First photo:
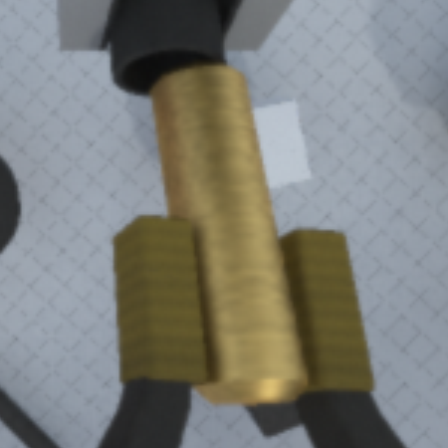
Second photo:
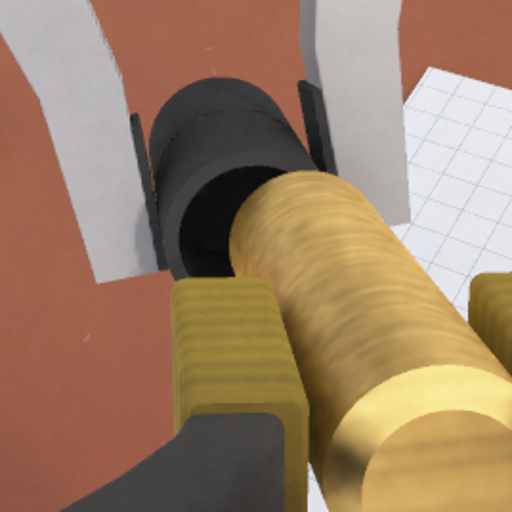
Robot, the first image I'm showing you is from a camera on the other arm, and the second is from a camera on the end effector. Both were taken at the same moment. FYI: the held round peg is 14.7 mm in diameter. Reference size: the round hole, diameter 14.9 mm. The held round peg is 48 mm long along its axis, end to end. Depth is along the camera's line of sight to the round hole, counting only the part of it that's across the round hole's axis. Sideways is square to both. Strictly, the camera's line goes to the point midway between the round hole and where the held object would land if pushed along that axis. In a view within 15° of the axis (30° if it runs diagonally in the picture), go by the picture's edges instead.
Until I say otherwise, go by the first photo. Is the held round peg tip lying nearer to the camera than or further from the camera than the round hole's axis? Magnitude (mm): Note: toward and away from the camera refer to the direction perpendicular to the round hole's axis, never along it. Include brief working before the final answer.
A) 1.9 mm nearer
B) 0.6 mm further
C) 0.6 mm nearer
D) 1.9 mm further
The first photo: tip at (195, 76), round hole at (168, 72)
The second photo: tip at (300, 236), round hole at (254, 238)
Let g be the gap along the axis, d the offset away from the first photo's camera, and s the offset to the right in the first photo
s ≈ 4.1 mm
In the first photo it looks 1.1 mm out along the axis: 0.89 g + 0.46 d - 0.01 s = 1.1
In the second photo it looks 1.4 mm out along the axis: 0.34 g + 0.93 d - 0.12 s = 1.4
Solving: g = 0.3 mm, d = 1.9 mm
Answer: D

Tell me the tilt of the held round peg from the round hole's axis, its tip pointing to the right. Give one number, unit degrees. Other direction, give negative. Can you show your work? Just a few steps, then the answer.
Tip at (195, 76)
30 mm back along its center line: (228, 263)
If it were straight, that would be at (222, 263)
The difference has a component of 6.1 px to the right
At about 7.36 px/mm, that's 6.1 / 7.36 = 0.8 mm
Its rear end leans asin(0.8 / 30) = 2° that way, so its tip points to the left
Answer: -2

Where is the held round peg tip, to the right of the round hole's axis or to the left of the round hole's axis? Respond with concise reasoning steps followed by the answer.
Tip at (195, 76), round hole at (168, 72)
Gap along the axis ≈ 0.3 mm
Pushed straight in, it lands at (195, 74)
Its miss has a component of 26.5 px to the right
Scale that way ≈ 6.49 px/mm
Offset = 26.5 / 6.49 = 4.1 mm
Answer: Right
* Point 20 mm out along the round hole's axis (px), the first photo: (183, 192)
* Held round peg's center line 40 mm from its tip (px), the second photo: (411, 426)
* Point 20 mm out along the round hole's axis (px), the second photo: (283, 315)
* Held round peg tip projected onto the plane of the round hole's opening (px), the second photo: (299, 235)

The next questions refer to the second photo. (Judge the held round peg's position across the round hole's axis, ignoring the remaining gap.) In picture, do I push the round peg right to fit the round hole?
No

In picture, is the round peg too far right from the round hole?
Yes
